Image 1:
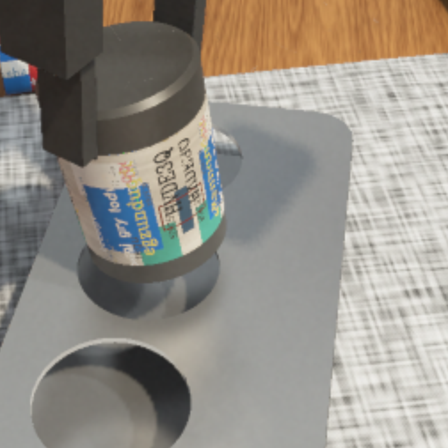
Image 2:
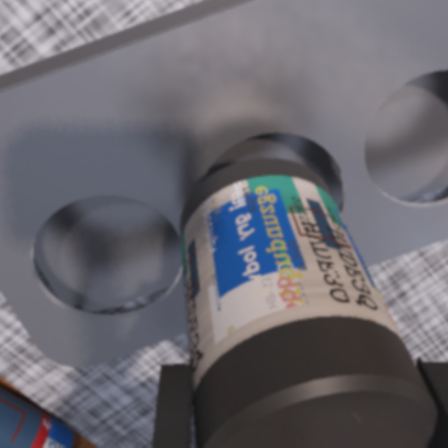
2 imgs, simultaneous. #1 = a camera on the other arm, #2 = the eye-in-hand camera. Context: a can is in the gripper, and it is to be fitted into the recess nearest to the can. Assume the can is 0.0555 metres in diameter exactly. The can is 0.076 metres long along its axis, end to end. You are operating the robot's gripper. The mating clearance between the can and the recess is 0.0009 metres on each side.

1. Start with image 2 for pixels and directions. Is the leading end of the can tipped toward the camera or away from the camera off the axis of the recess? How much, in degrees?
Toward, 10°

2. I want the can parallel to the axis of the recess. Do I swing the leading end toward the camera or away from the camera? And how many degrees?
Away, 10°
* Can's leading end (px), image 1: (157, 236)
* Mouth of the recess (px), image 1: (148, 265)
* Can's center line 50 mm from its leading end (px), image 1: (131, 130)
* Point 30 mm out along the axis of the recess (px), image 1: (145, 209)
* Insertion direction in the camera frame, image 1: [0.04, 0.59, 0.81]
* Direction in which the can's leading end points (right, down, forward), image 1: [0.20, 0.62, 0.76]
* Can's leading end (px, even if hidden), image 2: (256, 216)
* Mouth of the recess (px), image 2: (272, 201)
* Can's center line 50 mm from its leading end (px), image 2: (292, 348)
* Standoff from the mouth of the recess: 9 mm
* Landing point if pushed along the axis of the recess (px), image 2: (252, 202)
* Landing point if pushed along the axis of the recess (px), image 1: (157, 252)
